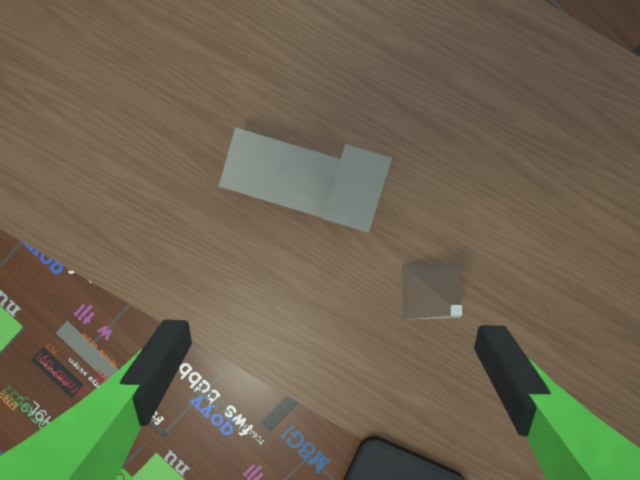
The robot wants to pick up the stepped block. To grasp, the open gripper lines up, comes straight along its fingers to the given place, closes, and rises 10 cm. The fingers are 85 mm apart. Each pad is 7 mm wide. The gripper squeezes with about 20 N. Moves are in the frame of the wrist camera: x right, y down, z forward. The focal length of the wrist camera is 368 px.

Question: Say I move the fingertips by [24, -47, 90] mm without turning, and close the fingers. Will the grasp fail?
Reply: No.

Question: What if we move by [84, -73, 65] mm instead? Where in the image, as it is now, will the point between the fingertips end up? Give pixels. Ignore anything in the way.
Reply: [502, 145]

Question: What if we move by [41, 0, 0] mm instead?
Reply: [469, 334]

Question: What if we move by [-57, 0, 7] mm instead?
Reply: [151, 329]
